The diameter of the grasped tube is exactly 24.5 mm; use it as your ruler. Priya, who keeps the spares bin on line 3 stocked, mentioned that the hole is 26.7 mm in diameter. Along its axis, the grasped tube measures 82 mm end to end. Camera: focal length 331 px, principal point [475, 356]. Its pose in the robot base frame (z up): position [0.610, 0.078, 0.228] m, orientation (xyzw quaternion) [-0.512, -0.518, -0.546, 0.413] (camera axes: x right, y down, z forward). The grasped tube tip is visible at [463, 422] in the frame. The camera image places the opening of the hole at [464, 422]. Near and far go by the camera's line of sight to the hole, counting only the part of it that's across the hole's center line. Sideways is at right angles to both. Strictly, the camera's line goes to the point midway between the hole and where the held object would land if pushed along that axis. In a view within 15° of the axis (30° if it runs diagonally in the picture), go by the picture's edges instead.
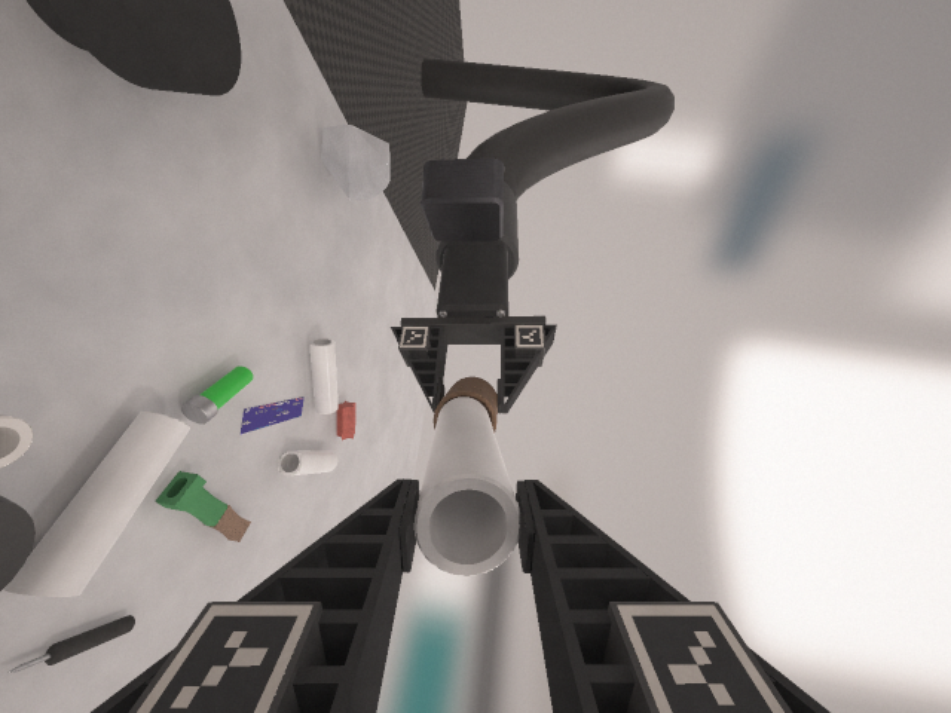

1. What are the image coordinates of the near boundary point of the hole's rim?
[474, 397]
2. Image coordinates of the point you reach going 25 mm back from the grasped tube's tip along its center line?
[464, 440]
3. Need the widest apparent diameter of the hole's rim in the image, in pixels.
55 px
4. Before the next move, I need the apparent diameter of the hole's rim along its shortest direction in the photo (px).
52 px
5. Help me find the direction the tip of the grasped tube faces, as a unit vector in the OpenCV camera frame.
[-0.05, -0.09, 0.99]
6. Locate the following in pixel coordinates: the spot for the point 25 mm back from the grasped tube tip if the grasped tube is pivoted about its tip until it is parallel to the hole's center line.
[455, 442]
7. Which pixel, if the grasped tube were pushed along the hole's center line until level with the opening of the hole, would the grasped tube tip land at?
[464, 419]
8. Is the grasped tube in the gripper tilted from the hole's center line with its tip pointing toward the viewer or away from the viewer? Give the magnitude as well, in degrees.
Away, 4 degrees
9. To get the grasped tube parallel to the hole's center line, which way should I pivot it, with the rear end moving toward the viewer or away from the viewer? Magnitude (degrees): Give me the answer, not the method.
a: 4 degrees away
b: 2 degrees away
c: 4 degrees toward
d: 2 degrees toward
a
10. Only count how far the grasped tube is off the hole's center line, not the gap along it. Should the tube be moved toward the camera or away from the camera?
away from the camera
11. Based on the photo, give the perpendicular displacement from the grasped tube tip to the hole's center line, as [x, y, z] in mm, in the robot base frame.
[1.4, 0.0, 0.2]
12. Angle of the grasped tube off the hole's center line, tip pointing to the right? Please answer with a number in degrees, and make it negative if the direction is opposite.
-7
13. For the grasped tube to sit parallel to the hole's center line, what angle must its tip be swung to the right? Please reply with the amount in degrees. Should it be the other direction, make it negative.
7
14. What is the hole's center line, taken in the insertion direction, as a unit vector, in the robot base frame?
[0.00, 1.00, 0.01]
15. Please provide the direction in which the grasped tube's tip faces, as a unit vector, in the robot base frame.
[0.05, 0.99, -0.12]
